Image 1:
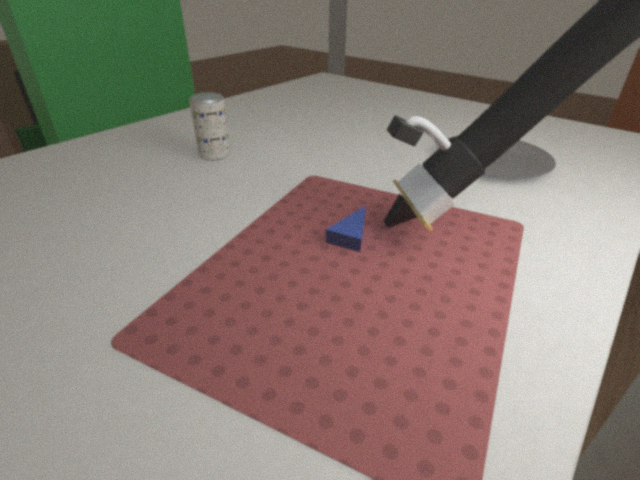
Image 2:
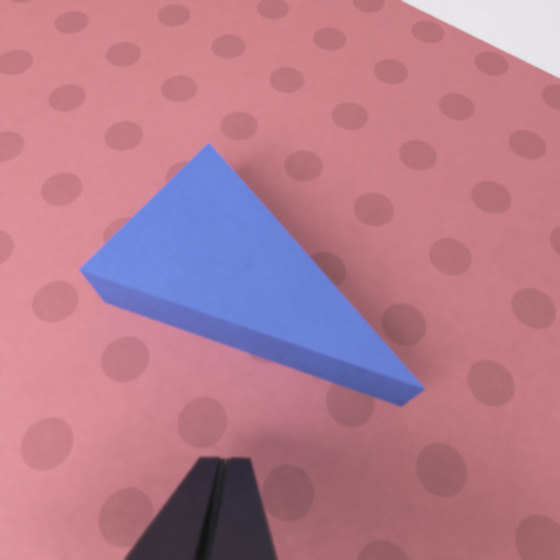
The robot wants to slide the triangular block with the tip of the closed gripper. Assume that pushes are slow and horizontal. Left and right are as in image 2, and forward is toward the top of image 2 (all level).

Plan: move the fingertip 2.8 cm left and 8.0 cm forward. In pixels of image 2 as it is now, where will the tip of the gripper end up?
(148, 193)

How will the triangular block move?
It slides, and turns clockwise by about 35° (seen from above).
